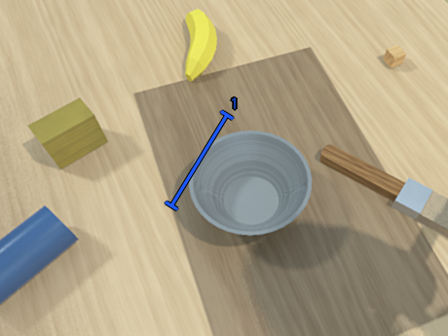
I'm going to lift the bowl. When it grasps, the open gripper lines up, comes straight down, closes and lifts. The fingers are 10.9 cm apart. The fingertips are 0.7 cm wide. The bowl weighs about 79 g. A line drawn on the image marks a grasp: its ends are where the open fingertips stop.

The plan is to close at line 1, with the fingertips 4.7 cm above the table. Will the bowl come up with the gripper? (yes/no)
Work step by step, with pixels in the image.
Open fingertips: (171, 205) and (226, 115)
Way in: clear.
Between the pads: nothing. They close 0.6 cm short of it.
Answer: no
